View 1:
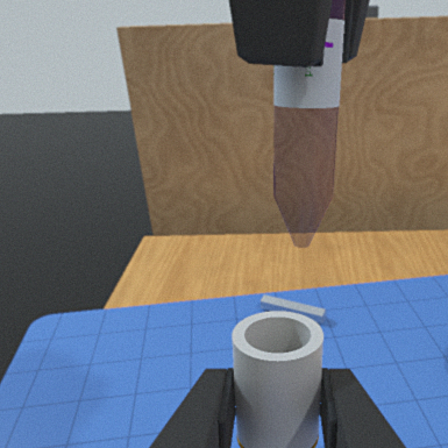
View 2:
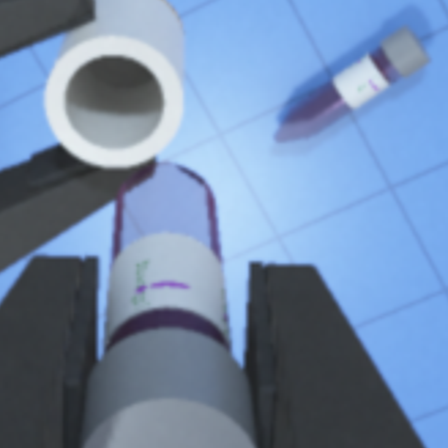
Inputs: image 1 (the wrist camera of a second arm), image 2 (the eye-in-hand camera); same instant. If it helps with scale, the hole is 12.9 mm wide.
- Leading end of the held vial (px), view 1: x=301, y=245
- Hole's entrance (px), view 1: x=277, y=333
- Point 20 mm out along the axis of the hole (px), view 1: x=277, y=237
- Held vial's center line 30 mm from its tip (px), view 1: x=307, y=74
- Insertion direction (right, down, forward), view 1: [0.00, 0.90, 0.43]
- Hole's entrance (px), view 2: x=114, y=102
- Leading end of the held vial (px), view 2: x=165, y=171
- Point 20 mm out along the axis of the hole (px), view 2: x=102, y=167
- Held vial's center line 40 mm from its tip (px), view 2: x=167, y=380
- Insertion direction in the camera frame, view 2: [0.02, -0.28, 0.96]
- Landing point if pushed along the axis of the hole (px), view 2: x=168, y=118
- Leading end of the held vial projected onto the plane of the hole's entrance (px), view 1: x=299, y=318
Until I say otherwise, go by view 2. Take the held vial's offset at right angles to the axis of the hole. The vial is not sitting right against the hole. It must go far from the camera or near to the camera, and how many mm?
Near to the camera, by 1 mm.
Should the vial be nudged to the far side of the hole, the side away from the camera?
No
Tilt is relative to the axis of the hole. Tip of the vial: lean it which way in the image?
Right
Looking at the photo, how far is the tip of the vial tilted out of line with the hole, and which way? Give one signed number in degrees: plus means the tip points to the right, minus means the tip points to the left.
-2°
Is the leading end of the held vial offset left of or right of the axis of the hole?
Right
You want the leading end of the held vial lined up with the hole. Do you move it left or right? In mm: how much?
Left, 7 mm
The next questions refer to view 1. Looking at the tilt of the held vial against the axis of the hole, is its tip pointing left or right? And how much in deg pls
Left, 1°
